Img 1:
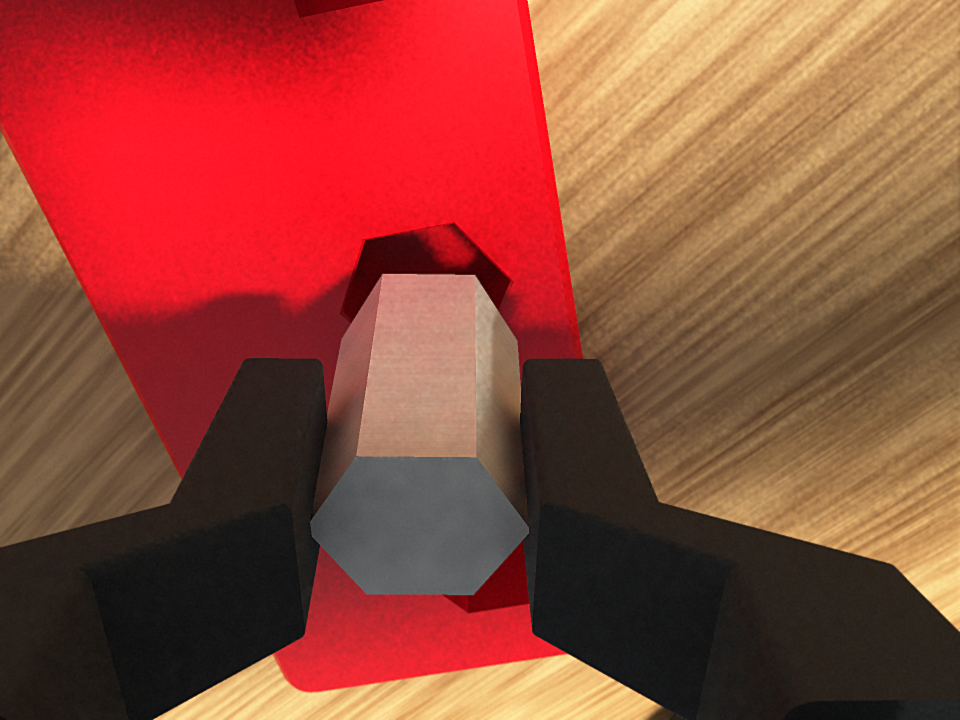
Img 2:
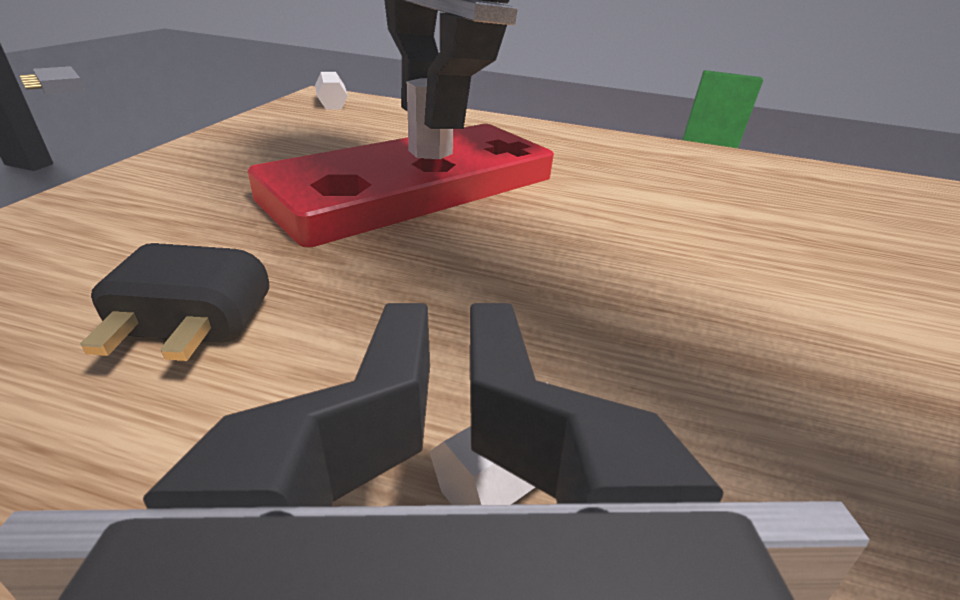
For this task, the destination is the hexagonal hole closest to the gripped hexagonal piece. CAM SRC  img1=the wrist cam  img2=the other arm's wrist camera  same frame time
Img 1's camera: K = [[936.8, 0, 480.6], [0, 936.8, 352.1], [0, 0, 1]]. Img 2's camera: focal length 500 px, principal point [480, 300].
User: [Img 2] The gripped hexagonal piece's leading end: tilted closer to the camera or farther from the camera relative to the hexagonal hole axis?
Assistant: closer
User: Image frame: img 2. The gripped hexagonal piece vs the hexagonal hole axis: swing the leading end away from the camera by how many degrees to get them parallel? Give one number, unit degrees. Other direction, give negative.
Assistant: +2
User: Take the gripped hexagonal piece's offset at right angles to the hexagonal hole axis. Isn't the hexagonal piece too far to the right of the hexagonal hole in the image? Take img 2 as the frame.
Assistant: No
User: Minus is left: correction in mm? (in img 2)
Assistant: 1.7 mm
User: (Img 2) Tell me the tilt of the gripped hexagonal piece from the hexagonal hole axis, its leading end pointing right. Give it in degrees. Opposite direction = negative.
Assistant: +1
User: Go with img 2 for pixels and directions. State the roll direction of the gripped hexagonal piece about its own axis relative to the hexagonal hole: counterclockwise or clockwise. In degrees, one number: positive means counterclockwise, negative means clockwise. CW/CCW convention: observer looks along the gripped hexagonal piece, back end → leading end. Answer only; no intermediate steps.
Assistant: -12
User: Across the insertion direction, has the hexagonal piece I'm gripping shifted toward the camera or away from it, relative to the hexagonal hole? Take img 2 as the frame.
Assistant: It has shifted toward the camera.
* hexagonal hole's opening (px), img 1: [426, 297]
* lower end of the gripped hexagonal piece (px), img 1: [429, 339]
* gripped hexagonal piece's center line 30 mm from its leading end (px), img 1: [419, 510]
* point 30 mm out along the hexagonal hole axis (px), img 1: [424, 450]
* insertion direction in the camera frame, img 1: [-0.04, -0.58, 0.81]
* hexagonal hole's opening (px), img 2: [433, 164]
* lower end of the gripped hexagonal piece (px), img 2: [430, 152]
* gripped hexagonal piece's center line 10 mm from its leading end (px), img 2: [430, 132]
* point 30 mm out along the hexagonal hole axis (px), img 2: [434, 103]
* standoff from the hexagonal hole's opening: 6.7 mm
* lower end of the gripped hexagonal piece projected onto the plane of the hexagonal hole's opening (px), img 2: [430, 165]
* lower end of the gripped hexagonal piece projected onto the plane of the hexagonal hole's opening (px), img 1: [429, 310]
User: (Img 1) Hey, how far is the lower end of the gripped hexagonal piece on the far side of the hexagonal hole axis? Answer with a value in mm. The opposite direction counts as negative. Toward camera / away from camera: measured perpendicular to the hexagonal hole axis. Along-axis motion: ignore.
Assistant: +2.0
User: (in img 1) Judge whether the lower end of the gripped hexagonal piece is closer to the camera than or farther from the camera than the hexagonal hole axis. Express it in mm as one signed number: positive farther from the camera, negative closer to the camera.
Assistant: +2.0
